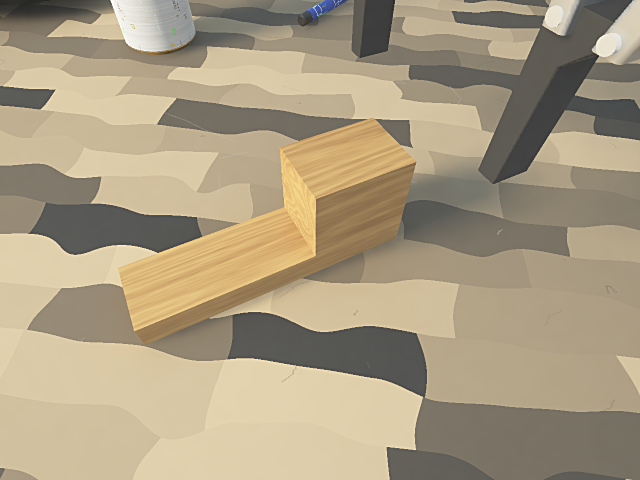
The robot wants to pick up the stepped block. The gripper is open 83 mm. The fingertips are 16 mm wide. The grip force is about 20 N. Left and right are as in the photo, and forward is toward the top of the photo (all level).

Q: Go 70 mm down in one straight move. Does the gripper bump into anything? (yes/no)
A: yes
